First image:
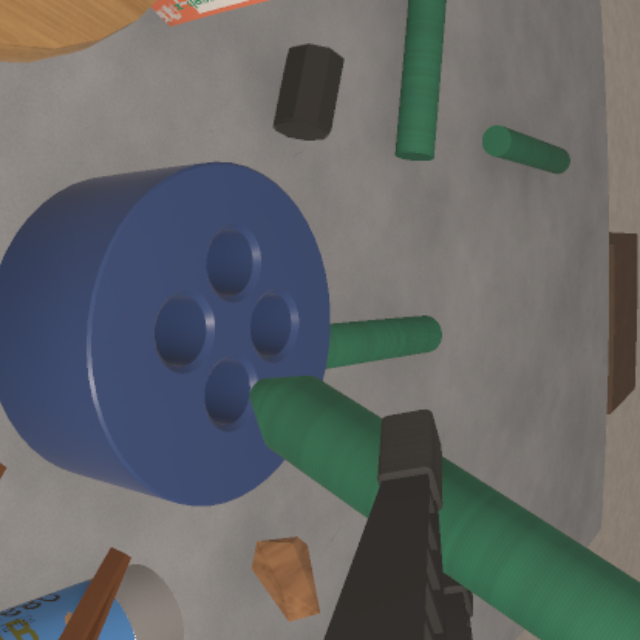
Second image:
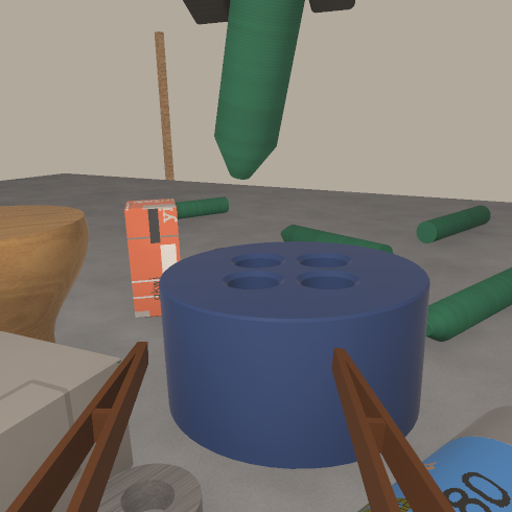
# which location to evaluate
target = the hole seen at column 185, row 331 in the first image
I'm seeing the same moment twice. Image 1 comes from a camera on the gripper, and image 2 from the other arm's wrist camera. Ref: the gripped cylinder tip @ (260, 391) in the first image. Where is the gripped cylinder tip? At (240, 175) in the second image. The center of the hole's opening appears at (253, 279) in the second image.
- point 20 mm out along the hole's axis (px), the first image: (244, 336)
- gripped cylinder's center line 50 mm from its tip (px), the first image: (445, 515)
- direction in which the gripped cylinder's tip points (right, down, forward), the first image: [-0.74, -0.49, 0.46]
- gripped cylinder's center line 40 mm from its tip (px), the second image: (264, 21)
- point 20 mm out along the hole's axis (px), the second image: (251, 220)
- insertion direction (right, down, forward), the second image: [0.04, 0.95, 0.31]
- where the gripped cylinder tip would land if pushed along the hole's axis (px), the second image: (244, 294)
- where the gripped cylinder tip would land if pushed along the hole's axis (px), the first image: (148, 375)

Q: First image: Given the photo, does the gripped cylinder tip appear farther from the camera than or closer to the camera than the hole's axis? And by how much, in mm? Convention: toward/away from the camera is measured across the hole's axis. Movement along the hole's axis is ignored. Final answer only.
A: closer, 10.6 mm

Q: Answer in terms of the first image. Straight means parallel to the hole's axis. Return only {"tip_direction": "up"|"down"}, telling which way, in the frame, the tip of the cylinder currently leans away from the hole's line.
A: {"tip_direction": "up"}

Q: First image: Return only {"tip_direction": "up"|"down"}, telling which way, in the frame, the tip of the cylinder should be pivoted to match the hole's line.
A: {"tip_direction": "down"}

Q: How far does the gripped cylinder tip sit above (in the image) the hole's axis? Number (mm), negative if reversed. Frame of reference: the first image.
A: -11.6

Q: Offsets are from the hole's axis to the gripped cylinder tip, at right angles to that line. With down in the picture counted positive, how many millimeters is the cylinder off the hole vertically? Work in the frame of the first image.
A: 11.6 mm

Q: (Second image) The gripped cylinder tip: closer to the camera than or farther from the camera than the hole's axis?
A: closer

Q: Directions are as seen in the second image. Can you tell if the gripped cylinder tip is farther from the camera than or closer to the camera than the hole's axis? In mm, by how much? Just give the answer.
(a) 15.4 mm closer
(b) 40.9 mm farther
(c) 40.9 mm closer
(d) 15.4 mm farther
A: a
